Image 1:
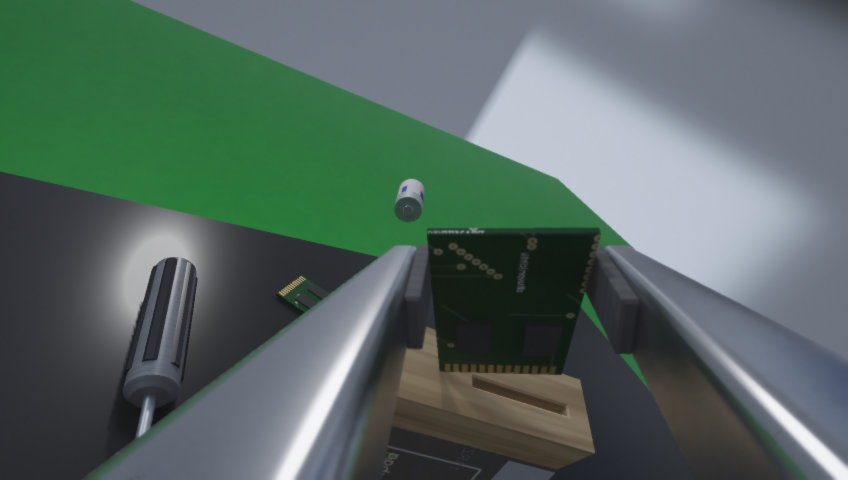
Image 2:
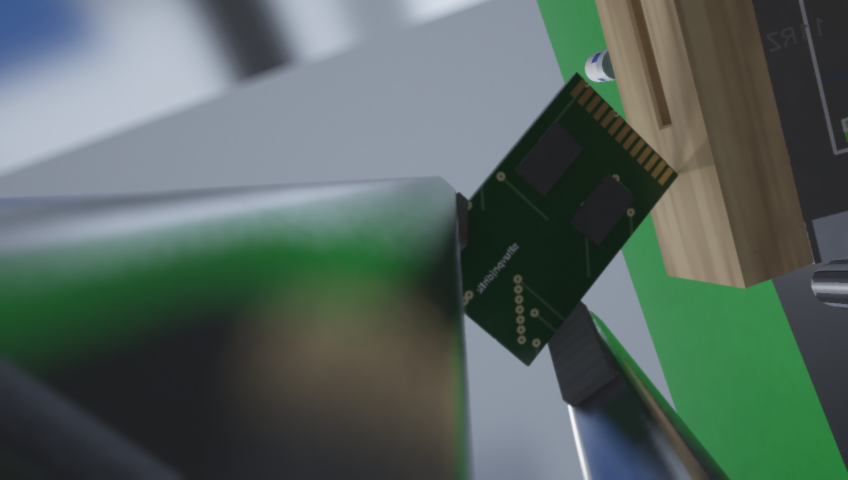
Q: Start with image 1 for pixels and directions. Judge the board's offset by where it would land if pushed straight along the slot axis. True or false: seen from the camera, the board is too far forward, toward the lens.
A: True
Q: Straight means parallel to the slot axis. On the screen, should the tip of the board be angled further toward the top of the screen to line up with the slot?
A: Yes
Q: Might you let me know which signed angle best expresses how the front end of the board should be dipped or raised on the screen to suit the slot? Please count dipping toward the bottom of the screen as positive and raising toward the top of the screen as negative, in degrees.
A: -20°
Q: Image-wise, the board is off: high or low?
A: High
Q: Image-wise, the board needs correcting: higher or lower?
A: Lower
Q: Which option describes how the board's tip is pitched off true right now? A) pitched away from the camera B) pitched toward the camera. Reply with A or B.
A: A
